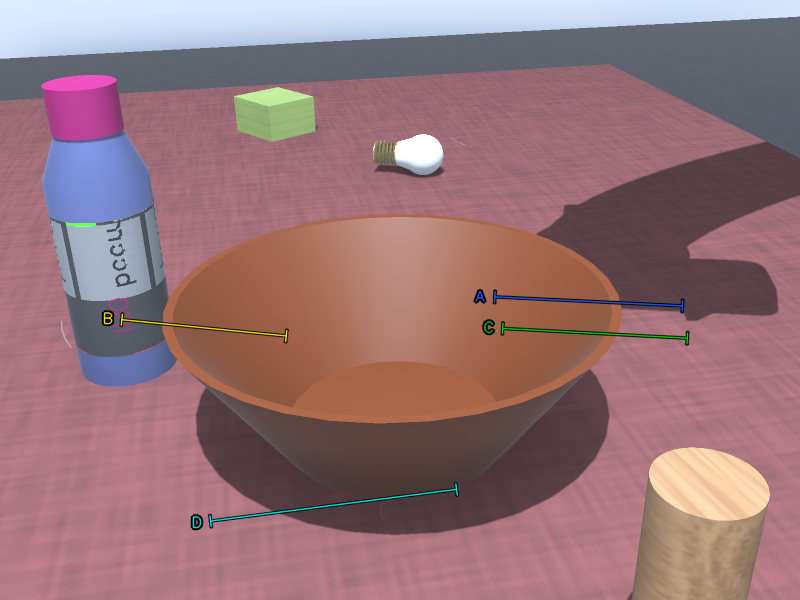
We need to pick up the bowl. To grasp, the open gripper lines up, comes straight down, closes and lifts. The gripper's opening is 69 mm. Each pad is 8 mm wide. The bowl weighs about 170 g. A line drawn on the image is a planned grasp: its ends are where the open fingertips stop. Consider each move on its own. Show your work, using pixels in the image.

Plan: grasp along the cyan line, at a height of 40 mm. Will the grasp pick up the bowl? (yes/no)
Open fingertips: (210, 521) and (456, 489)
Way in: clear.
Between the pads: nothing. They close 6 mm to the side of it.
Answer: no

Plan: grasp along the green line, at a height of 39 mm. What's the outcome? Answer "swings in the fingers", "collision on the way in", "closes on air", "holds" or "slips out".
Open fingertips: (502, 328) and (687, 338)
Way in: clear.
The fingers overlap it by 19 mm from their tips.
Width at the pads: 16 mm
Once gripped, the pads press on it about 20° from head-on.
Weight: about 170 g
Center of mass: (393, 370), 74 mm horizontally from the middle of where it's gripped
That's more twist than the pads can resist.
Answer: swings in the fingers
